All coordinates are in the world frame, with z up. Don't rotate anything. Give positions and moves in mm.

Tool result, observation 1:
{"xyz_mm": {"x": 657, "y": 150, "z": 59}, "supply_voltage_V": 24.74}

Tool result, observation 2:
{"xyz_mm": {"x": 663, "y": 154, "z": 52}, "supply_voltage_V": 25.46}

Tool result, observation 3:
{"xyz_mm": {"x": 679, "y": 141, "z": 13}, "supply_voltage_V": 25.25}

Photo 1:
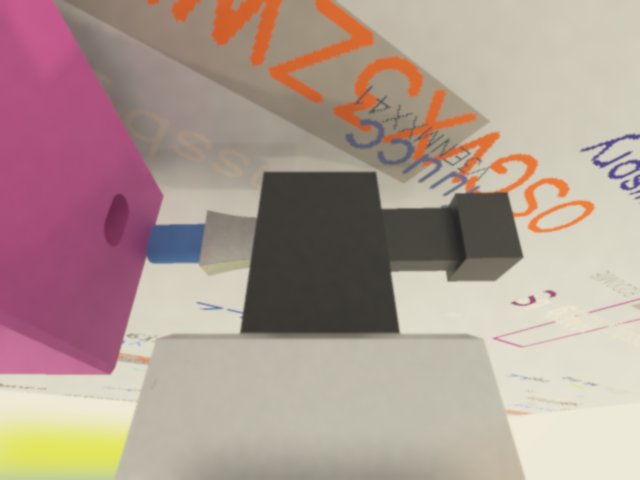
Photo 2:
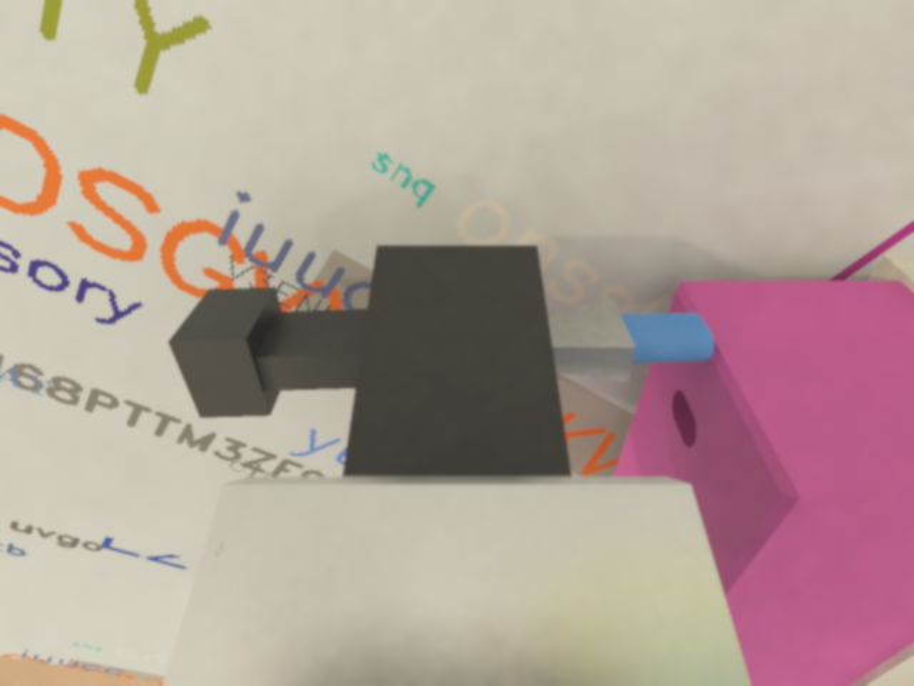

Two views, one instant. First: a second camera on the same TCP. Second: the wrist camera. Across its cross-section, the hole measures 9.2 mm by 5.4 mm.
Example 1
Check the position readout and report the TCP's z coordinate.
13
